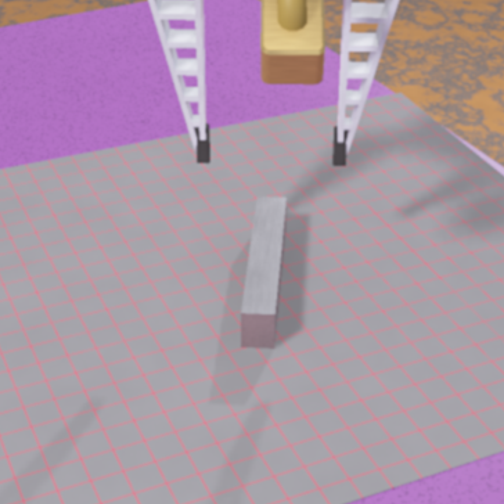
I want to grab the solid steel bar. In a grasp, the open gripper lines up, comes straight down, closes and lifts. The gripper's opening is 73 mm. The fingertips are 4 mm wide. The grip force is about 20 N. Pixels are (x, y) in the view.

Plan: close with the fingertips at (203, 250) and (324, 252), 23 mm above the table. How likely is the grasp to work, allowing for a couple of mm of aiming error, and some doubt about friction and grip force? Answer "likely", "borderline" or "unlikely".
borderline
